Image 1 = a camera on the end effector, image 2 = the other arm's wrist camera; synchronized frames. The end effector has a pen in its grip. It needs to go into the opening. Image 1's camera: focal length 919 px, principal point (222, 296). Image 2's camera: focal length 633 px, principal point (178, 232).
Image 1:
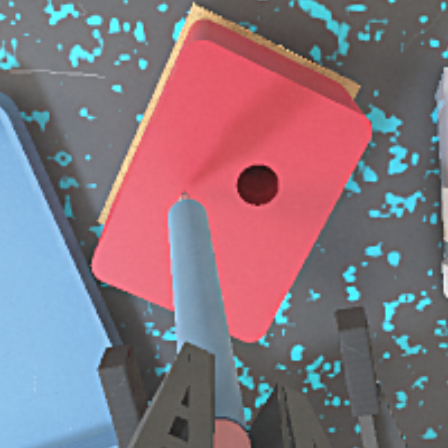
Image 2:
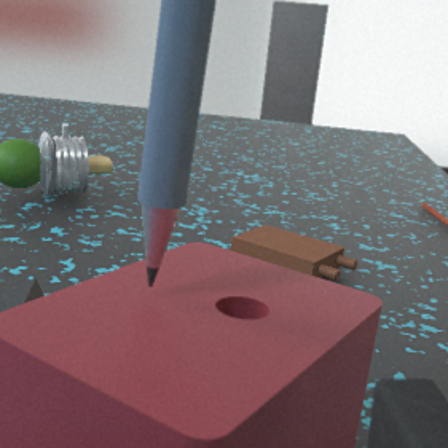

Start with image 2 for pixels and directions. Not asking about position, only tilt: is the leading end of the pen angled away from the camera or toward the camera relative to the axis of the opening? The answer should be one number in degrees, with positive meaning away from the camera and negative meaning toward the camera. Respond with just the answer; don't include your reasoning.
+3
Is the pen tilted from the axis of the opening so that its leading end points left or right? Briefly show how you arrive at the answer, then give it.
Leading end at (150, 285)
50 mm back along its center line: (180, 61)
If it were straight, that would be at (165, 59)
The difference has a component of 15.7 px right
At about 4.95 px/mm, that's 15.7 / 4.95 = 3.2 mm
Its tail end leans asin(3.2 / 50) = 4° that way, so its leading end points left
Answer: left
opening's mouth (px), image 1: (258, 185)
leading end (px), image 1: (184, 193)
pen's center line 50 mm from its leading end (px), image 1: (193, 259)
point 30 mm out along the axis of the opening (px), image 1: (263, 216)
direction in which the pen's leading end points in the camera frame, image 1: [-0.08, -0.42, 0.91]
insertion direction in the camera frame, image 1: [-0.01, -0.39, 0.92]
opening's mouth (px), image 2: (242, 307)
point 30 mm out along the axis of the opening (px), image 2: (257, 178)
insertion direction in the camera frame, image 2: [-0.08, 0.95, 0.31]
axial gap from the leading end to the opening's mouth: 2.6 mm
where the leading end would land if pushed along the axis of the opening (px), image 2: (149, 296)
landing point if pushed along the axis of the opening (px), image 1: (184, 190)
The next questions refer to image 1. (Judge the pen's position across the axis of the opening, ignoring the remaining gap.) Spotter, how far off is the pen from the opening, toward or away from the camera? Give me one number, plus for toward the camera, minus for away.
-1.1 mm
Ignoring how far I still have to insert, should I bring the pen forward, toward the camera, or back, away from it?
I should bring it forward.
